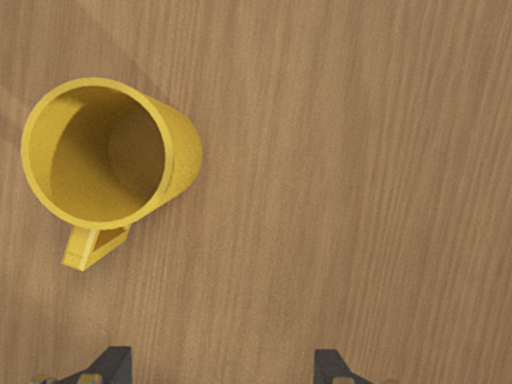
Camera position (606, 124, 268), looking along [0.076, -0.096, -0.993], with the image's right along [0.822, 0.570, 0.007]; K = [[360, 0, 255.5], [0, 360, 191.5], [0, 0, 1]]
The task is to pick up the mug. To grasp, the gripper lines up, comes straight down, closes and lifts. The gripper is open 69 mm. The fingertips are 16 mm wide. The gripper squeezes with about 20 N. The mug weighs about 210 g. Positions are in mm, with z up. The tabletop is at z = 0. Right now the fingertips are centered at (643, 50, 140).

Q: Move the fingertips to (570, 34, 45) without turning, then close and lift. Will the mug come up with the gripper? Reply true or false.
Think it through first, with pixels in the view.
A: Open fingertips: (71, 233) and (180, 235)
Their height above the table: 45 mm
Way in: clear.
The fingers overlap it by 41 mm from their tips.
Width at the pads: 17 mm
Once gripped, the pads press on it head-on.
Weight: about 210 g
Center of mass: (131, 163), 49 mm horizontally from the middle of where it's gripped
The pads can hold that.
Answer: true

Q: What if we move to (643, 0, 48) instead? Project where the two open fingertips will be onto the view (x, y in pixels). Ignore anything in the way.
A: (138, 339) and (244, 341)

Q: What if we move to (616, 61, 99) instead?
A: (125, 266) and (267, 268)

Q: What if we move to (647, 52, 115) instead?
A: (160, 331) and (313, 333)
